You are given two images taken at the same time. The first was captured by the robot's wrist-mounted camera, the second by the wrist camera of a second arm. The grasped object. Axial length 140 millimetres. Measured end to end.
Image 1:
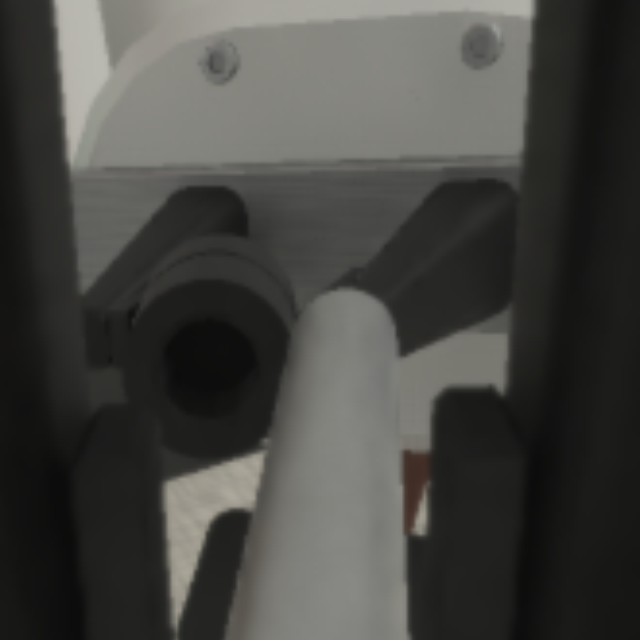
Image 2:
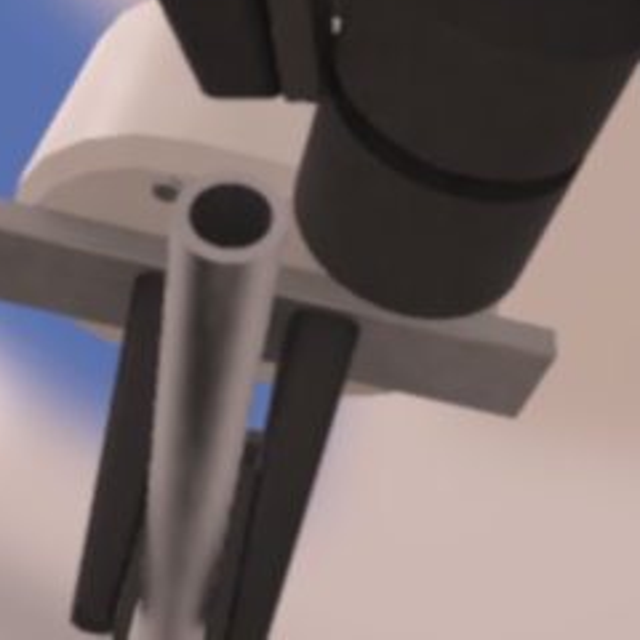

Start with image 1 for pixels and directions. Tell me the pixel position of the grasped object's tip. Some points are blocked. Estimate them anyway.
[342, 345]
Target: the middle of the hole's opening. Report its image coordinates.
[208, 372]
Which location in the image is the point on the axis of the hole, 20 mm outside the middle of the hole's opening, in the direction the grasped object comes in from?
[195, 437]
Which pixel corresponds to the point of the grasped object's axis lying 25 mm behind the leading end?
[334, 436]
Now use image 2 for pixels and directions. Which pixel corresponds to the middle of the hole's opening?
[412, 211]
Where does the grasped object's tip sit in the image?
[231, 214]
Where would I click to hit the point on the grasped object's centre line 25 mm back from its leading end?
[207, 383]
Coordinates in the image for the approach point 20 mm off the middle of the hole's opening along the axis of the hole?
[349, 365]
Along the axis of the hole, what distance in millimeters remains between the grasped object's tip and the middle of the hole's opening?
10 mm
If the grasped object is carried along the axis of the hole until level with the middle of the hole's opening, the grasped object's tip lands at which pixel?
[251, 124]
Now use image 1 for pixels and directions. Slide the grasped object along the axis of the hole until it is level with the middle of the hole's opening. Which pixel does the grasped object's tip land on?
[339, 316]
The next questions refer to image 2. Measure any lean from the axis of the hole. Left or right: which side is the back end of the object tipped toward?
Right
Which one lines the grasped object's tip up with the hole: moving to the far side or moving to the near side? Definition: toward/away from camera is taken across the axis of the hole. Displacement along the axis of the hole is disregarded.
Near side
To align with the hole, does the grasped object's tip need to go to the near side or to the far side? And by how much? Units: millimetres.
3 mm to the near side
